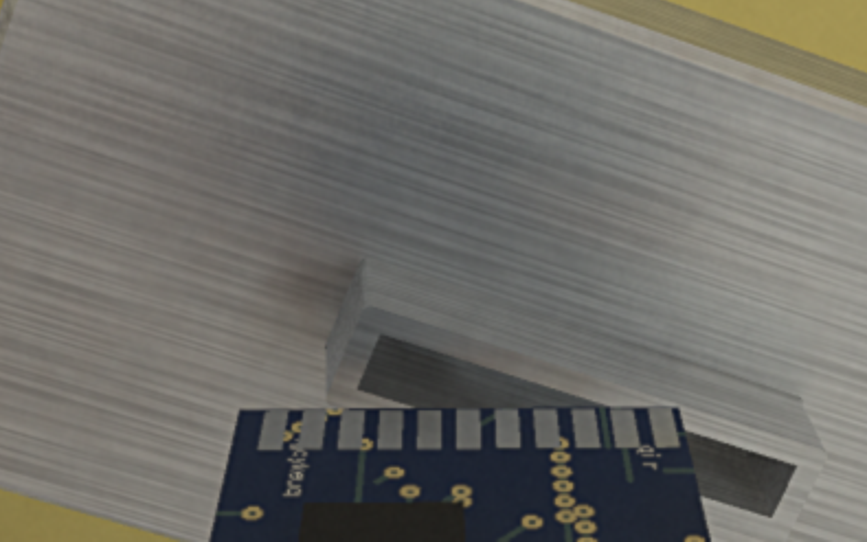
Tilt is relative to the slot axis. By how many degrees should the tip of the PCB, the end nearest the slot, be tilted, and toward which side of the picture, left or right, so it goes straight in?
4° to the left

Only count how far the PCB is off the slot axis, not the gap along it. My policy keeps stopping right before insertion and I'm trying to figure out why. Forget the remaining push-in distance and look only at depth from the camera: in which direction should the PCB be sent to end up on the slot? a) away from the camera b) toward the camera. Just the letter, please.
a

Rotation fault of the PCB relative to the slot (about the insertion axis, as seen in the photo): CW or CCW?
CCW

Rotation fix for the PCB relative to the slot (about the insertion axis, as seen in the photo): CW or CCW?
CW

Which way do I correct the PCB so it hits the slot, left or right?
right

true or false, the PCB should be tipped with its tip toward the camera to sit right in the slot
true

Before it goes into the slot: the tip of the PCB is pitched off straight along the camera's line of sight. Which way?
Away from the lens
